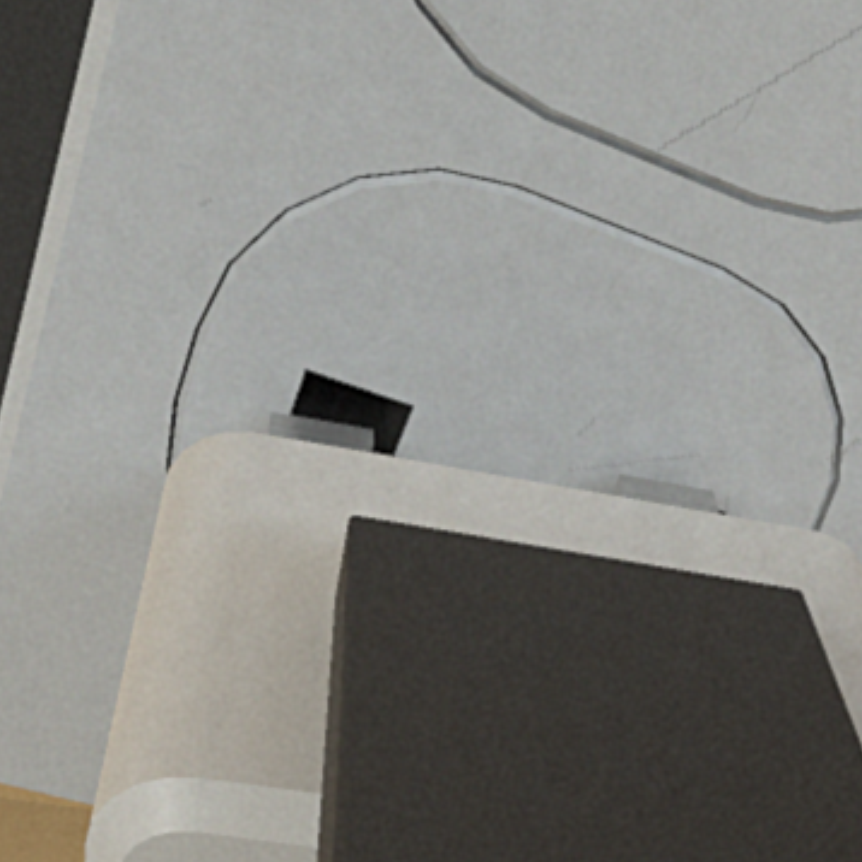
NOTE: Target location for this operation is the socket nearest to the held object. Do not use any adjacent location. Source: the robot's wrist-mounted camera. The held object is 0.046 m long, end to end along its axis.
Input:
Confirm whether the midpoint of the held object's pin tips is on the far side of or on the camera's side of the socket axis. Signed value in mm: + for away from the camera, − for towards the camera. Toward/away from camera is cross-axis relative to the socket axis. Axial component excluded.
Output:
-0.6
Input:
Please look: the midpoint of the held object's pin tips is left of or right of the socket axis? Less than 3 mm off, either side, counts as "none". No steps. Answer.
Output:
none
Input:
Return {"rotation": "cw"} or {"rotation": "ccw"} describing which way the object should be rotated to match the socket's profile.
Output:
{"rotation": "cw"}
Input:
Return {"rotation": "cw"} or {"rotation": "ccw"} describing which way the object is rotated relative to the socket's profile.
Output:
{"rotation": "ccw"}
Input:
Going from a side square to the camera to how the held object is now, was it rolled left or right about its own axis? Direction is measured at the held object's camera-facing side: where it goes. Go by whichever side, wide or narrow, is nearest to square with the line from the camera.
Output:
right
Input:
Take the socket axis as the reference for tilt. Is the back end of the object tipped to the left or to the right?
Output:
left
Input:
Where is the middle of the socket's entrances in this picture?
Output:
(511, 475)
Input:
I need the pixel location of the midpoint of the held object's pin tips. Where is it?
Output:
(491, 475)
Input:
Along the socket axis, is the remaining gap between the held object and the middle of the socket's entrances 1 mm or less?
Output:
yes
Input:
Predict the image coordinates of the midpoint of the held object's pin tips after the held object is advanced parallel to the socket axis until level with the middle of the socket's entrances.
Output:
(490, 469)
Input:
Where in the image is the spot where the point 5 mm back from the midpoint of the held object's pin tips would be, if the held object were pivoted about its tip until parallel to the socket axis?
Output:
(497, 516)
